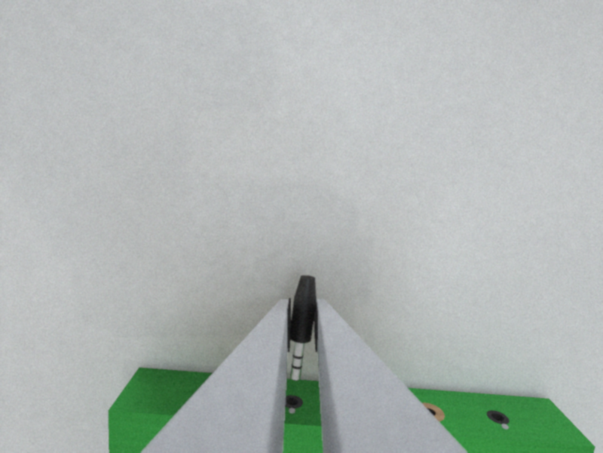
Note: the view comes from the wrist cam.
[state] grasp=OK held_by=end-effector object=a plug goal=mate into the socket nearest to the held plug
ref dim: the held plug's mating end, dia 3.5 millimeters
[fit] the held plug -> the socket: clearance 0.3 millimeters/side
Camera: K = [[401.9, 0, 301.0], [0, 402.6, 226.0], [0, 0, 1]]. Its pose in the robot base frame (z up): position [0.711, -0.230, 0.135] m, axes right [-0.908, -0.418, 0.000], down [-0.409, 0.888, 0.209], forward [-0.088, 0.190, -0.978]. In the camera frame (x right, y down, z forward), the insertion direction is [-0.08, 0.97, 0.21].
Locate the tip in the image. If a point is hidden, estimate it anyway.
(295, 378)

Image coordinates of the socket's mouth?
(292, 401)

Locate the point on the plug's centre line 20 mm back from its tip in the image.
(302, 320)

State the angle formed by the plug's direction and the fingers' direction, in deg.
93

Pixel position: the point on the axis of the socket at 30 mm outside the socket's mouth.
(299, 319)

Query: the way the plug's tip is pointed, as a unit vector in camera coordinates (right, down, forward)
[-0.12, 0.98, 0.16]

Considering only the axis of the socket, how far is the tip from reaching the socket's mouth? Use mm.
10 mm

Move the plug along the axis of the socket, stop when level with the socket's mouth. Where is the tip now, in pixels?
(292, 405)

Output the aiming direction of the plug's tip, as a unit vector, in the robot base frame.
[-0.31, 0.95, 0.05]

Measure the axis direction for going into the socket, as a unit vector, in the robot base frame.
[-0.34, 0.94, 0.00]

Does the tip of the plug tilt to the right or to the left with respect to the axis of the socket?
left

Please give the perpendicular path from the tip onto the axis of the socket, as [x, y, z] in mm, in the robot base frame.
[0.1, 0.0, -2.1]

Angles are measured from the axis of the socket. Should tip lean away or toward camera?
away

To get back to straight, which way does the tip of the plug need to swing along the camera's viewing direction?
Away from the camera

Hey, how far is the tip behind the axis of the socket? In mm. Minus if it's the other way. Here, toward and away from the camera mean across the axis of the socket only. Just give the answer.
-2

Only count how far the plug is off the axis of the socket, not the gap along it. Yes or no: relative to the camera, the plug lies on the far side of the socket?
No

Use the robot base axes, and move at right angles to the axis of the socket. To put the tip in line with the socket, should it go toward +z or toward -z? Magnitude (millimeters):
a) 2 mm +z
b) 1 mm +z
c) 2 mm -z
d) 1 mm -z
c

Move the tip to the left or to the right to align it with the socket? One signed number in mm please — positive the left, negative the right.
0
